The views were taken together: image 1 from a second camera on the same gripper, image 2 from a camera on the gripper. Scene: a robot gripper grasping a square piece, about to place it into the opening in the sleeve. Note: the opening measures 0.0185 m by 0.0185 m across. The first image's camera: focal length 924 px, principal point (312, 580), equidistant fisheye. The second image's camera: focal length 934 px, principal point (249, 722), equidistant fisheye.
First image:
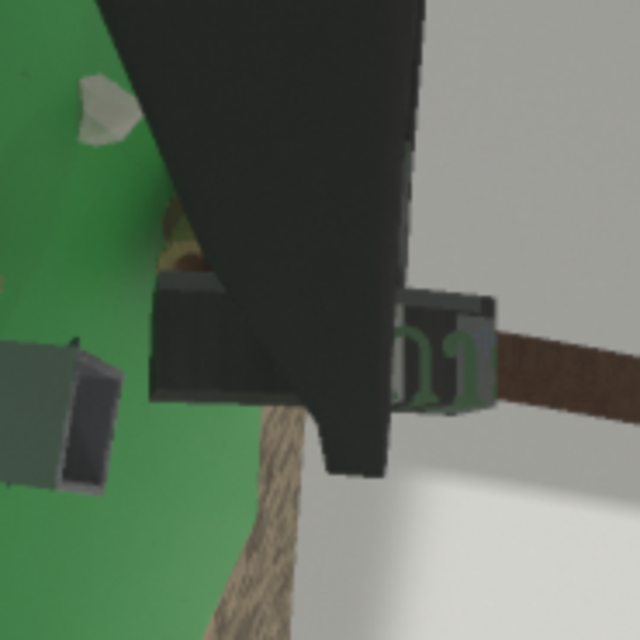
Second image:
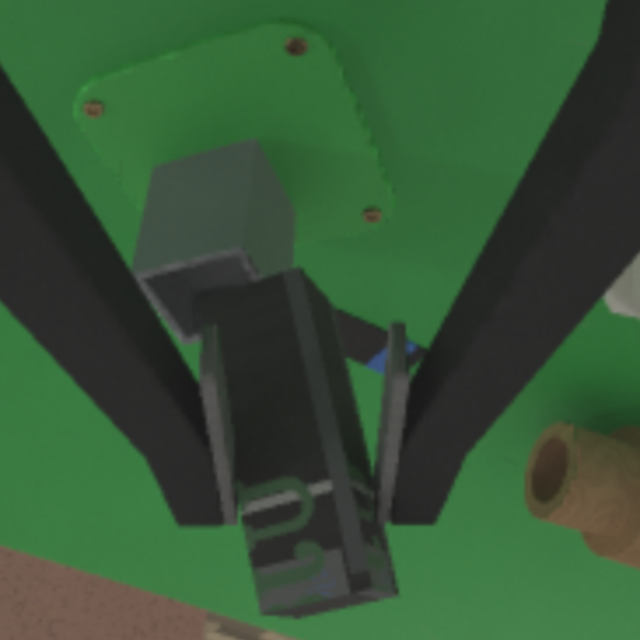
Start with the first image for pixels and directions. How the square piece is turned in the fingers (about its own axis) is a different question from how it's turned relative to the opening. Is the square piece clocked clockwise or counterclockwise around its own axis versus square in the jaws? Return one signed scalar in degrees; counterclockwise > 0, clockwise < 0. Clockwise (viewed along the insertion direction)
18
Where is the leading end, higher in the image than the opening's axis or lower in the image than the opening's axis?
higher
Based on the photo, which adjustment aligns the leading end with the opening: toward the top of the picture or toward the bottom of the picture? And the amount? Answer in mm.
down, 15 mm
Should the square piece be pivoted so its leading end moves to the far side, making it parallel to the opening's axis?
yes
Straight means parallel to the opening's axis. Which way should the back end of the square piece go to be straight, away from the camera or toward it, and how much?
Toward the camera, 21 degrees.
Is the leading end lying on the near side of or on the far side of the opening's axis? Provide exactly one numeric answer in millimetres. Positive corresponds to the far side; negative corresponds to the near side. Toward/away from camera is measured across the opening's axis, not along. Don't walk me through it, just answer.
-4
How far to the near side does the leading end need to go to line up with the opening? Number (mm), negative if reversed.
-4
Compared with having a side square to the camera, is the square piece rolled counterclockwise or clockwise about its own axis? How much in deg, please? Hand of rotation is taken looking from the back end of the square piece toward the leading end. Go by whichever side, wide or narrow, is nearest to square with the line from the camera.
clockwise, 10°
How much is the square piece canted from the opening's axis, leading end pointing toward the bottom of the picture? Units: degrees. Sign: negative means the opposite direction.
5
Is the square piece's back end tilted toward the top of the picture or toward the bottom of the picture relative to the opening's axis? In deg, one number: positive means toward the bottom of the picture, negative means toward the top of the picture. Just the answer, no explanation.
-5
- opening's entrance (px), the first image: (93, 426)
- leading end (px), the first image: (153, 339)
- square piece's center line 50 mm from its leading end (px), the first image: (457, 357)
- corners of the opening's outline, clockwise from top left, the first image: (82, 361), (120, 380), (103, 485), (62, 479)
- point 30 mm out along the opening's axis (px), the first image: (272, 451)
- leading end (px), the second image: (267, 302)
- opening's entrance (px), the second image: (210, 300)
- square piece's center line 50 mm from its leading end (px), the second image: (329, 585)
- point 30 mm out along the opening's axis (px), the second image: (194, 431)
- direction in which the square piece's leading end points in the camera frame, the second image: [-0.19, -0.98, 0.00]
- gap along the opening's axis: 10 mm
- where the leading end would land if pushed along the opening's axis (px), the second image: (271, 261)
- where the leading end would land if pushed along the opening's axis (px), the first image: (95, 333)
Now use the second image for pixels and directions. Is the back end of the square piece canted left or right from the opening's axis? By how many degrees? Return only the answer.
right, 16°
